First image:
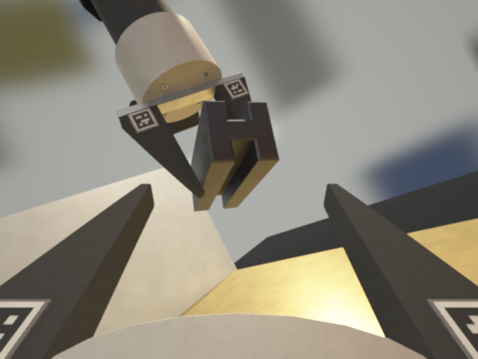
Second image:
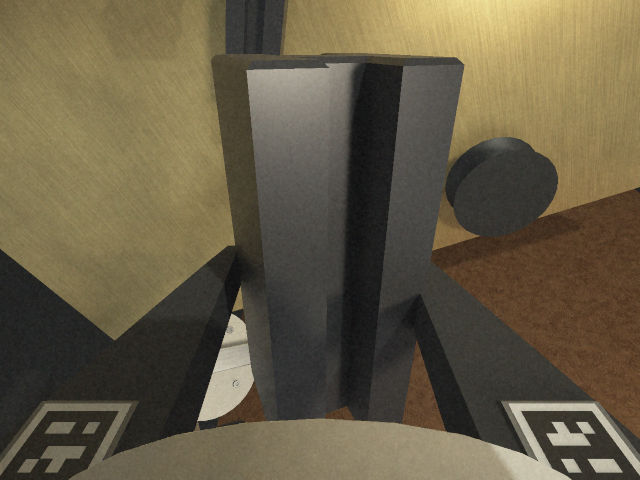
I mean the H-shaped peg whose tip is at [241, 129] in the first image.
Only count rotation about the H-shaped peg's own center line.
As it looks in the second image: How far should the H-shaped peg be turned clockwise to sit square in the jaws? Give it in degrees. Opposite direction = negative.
+22
